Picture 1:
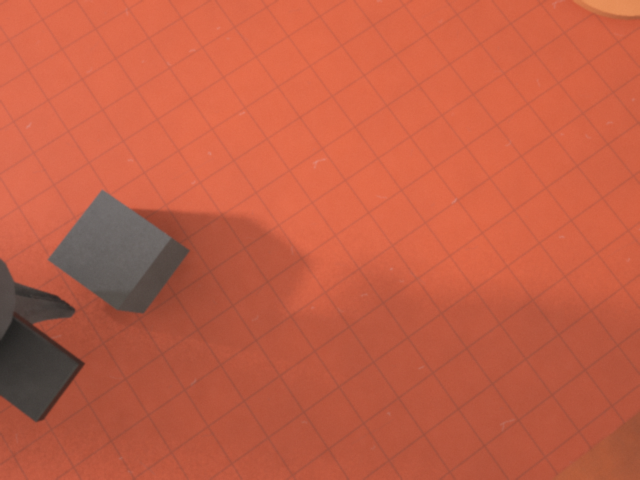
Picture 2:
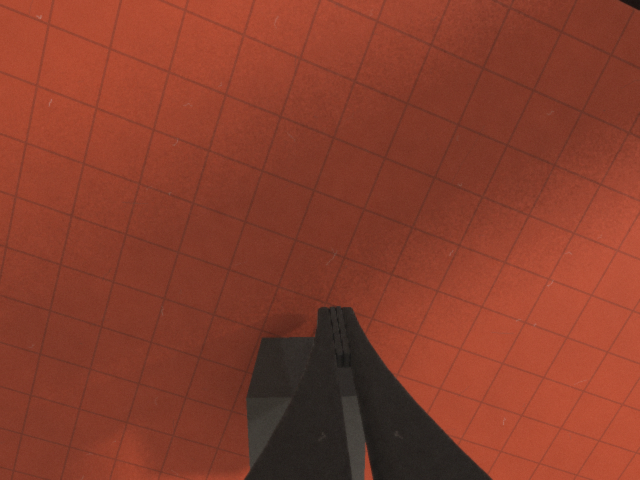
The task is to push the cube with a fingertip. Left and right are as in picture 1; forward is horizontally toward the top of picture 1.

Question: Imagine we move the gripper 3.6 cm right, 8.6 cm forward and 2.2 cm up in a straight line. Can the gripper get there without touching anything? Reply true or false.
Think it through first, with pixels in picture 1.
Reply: Path of the gripper's tip: (63, 306) to (131, 127)
Height above the table: 1.3 cm to 3.5 cm
After 1.5 cm, a finger hits the cube at (47, 259).
Answer: false
